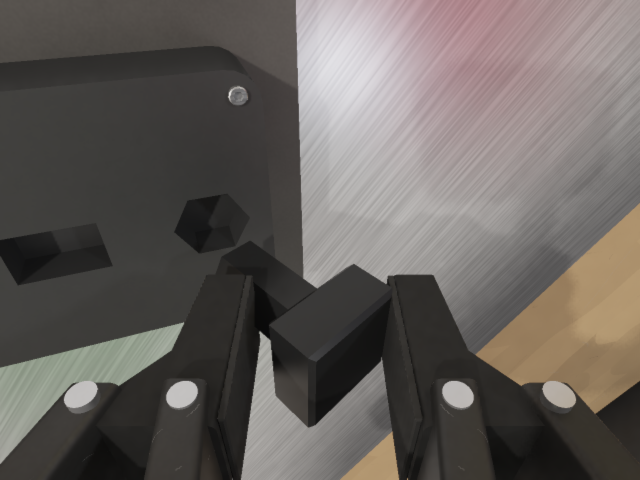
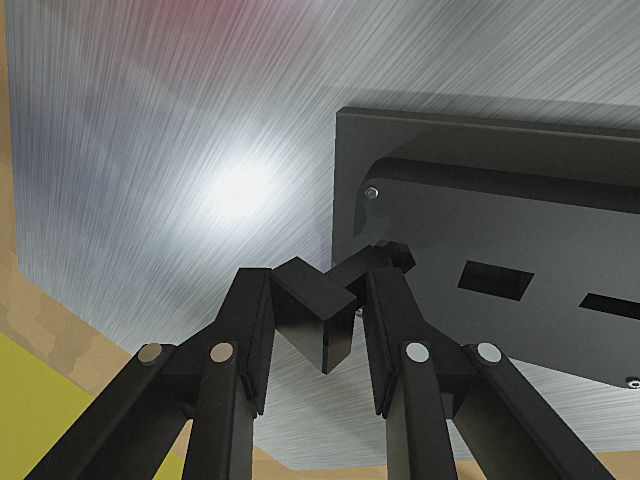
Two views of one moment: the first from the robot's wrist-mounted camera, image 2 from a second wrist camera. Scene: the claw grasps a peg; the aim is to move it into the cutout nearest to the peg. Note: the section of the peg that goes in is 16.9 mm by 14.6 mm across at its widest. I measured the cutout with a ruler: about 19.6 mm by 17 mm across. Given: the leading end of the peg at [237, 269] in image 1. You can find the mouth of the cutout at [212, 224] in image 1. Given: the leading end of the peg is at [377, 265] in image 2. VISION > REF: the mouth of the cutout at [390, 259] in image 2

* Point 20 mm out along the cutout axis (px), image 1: [225, 274]
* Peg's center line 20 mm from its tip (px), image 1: [292, 312]
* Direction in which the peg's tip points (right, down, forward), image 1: [-0.72, -0.45, 0.53]
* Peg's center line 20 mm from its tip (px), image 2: [339, 293]
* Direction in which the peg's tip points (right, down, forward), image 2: [0.72, -0.39, 0.58]
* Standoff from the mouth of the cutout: 12.6 mm
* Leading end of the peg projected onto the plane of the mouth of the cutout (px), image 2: [384, 245]
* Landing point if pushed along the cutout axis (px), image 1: [228, 239]

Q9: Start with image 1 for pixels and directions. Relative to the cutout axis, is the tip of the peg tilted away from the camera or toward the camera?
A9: Toward

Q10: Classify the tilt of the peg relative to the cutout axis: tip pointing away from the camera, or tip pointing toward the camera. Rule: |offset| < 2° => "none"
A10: Toward

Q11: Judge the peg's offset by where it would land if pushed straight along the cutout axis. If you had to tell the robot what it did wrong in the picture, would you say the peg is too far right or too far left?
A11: I'd say it's too far right.

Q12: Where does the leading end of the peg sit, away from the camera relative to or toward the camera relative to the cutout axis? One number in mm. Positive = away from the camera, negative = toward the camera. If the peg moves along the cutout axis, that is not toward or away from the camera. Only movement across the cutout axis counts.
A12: +6.1

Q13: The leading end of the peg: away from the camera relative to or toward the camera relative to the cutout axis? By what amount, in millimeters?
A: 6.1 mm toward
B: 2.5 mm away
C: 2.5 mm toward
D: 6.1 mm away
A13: D

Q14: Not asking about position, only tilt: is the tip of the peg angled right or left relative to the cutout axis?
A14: Left

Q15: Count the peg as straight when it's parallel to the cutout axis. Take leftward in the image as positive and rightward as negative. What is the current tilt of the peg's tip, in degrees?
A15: 26°
